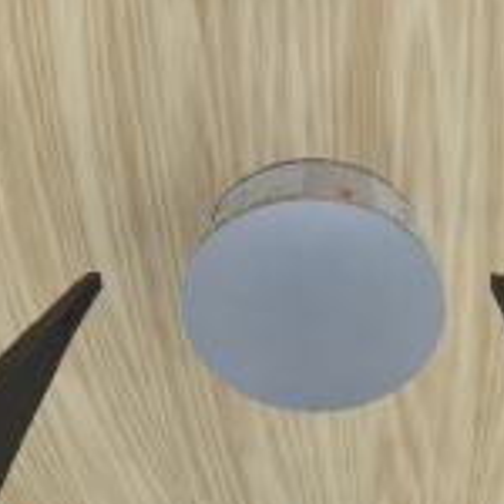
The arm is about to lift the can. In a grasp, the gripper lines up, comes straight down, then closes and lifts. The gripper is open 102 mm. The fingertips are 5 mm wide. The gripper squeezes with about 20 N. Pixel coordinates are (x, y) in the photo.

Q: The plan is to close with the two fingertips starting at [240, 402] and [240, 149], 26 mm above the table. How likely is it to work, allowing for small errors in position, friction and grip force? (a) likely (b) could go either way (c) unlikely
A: b
